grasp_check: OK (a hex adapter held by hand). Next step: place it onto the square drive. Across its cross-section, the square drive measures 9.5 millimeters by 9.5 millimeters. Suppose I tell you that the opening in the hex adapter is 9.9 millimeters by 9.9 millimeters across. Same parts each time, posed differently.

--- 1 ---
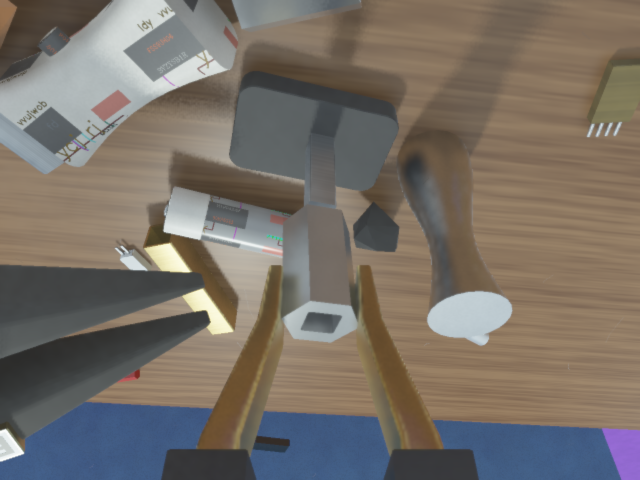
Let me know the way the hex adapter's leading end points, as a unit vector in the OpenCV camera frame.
[-0.04, -0.75, 0.66]
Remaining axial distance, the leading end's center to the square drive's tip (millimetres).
8 mm

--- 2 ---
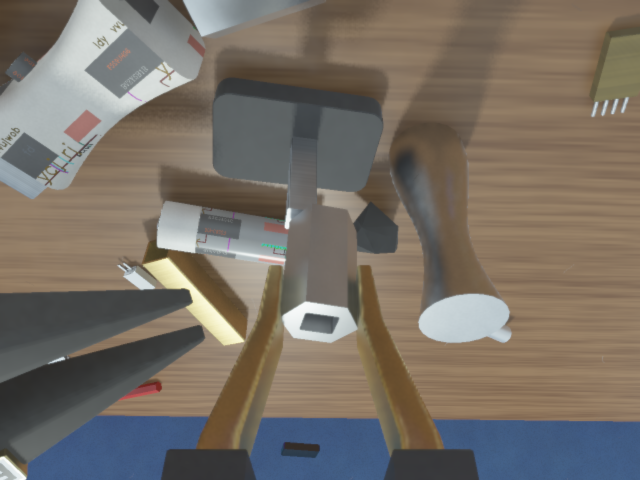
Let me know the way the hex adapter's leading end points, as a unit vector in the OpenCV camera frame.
[0.04, -0.76, 0.65]
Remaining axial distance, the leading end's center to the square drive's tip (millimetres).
1 mm

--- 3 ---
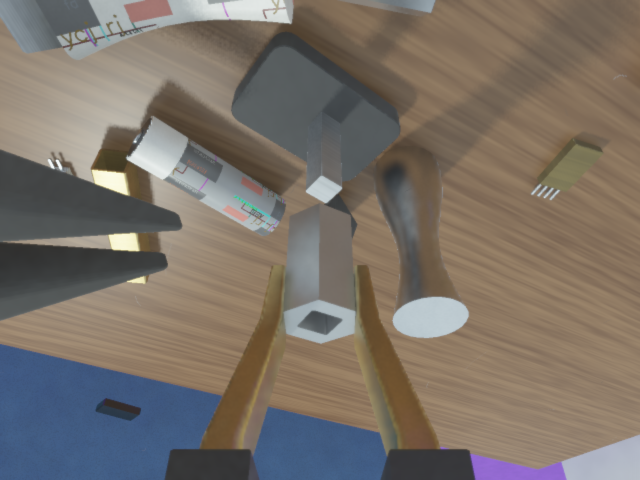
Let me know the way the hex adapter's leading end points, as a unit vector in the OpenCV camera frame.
[0.01, -0.75, 0.67]
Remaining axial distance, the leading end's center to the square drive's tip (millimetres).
16 mm

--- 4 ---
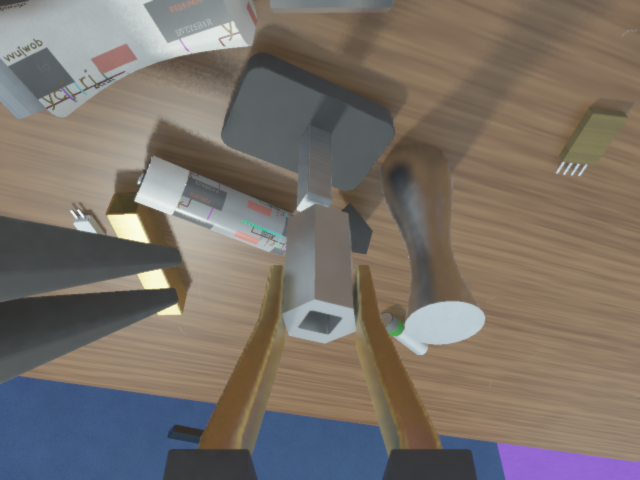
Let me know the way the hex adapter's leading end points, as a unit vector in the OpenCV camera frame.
[0.00, -0.74, 0.67]
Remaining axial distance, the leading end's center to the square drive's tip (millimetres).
10 mm

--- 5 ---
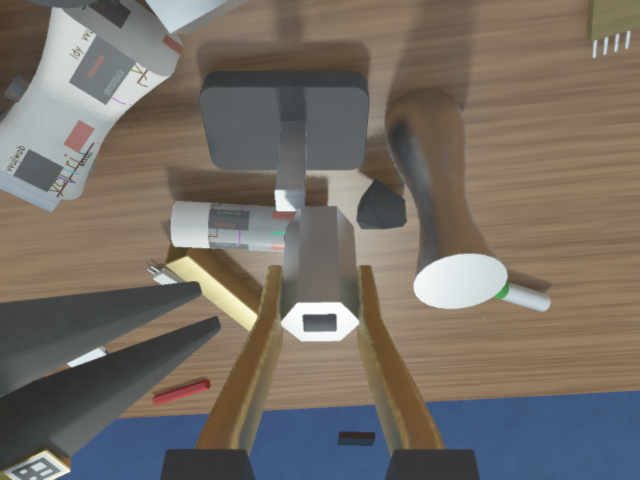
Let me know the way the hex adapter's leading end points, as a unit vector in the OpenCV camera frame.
[0.00, -0.75, 0.66]
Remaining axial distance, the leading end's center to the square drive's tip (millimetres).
6 mm

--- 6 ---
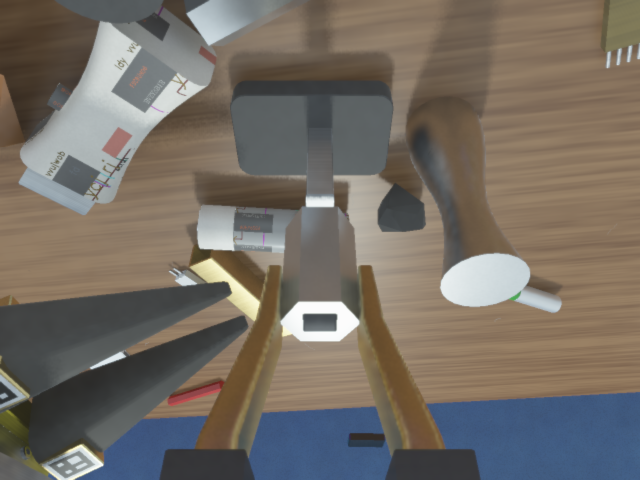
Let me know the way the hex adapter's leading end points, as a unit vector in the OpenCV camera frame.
[0.00, -0.74, 0.67]
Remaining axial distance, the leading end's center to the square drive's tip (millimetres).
11 mm

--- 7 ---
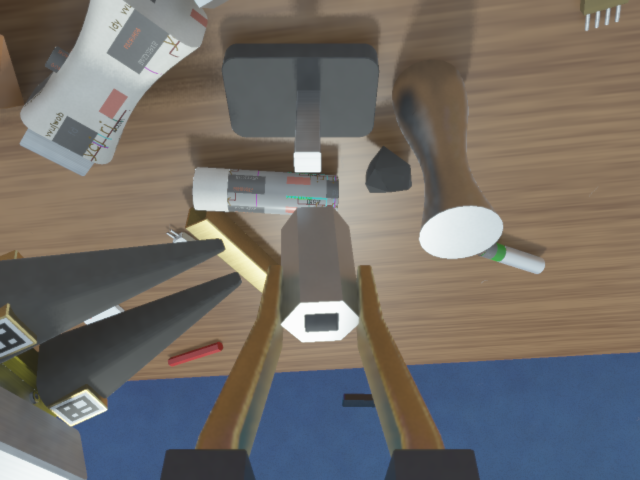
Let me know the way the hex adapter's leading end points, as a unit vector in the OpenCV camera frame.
[-0.06, -0.74, 0.67]
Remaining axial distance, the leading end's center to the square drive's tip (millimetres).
29 mm

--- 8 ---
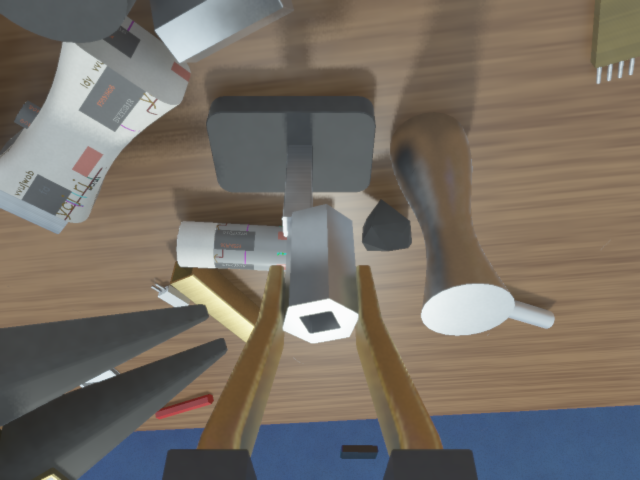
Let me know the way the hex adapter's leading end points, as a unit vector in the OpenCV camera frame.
[-0.01, -0.74, 0.68]
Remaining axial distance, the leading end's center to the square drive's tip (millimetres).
0 mm
